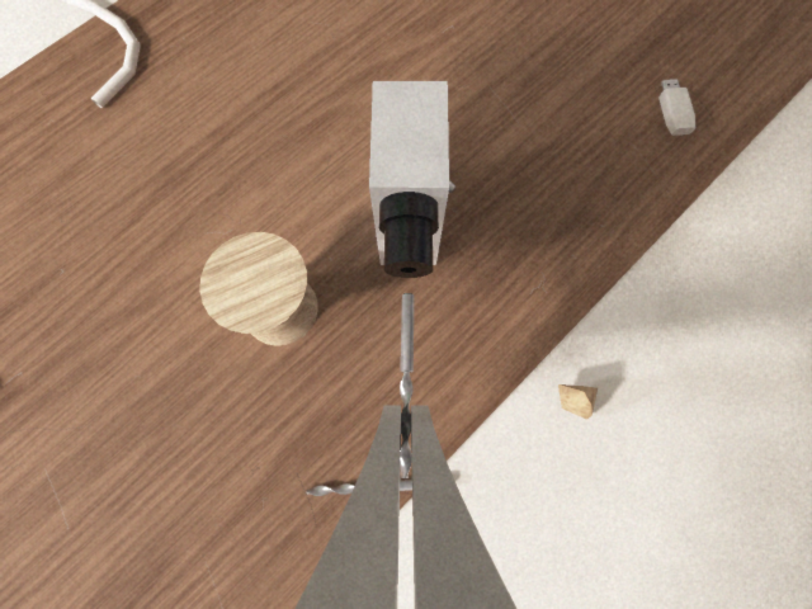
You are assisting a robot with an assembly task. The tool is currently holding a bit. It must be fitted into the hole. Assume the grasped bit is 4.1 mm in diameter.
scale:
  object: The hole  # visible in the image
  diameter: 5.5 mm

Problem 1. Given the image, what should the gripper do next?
It's lined up and straight, so guide it straight in.
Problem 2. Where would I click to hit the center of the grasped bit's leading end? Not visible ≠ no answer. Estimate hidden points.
(408, 294)
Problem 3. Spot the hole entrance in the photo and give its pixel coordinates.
(408, 270)
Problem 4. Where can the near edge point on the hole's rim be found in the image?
(408, 267)
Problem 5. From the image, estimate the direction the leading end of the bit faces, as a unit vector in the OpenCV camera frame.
[0.02, -0.96, 0.27]
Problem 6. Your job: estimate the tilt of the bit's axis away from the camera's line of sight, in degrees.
73
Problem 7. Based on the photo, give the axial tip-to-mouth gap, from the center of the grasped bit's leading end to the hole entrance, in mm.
8.4
